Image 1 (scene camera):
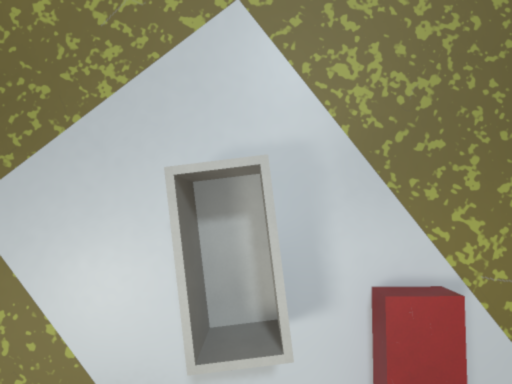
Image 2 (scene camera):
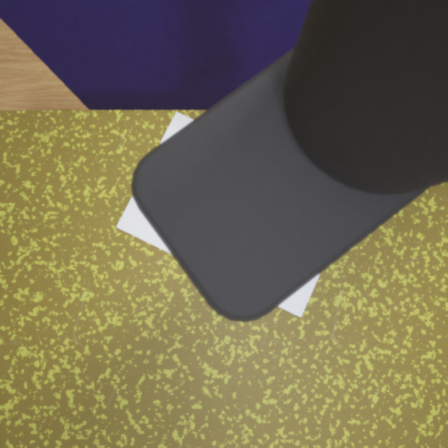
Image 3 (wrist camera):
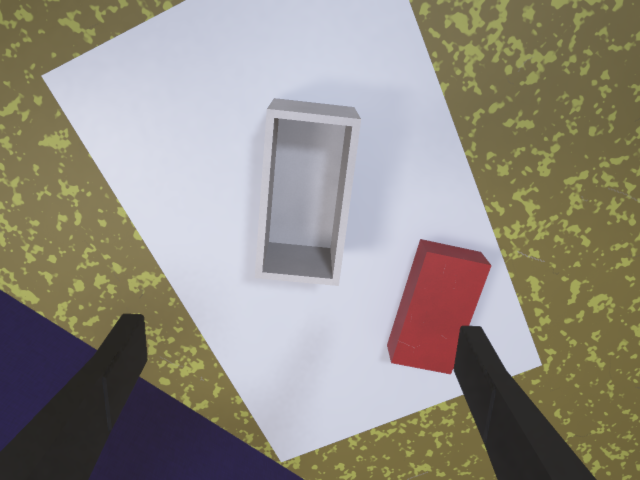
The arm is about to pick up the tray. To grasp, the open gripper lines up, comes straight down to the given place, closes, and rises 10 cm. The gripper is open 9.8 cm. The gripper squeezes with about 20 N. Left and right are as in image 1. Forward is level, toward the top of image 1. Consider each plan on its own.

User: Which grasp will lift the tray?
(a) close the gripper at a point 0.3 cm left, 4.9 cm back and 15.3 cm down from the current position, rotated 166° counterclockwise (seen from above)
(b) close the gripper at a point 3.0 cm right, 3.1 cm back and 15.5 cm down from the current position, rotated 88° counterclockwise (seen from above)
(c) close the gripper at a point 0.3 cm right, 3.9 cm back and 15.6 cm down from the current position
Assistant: (c)
